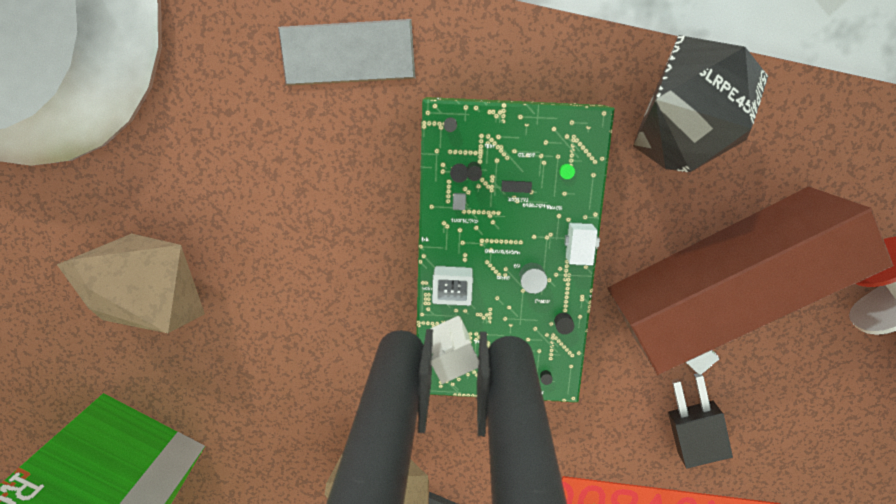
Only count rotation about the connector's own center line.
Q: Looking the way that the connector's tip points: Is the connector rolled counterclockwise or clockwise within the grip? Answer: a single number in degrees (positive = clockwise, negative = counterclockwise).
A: -27
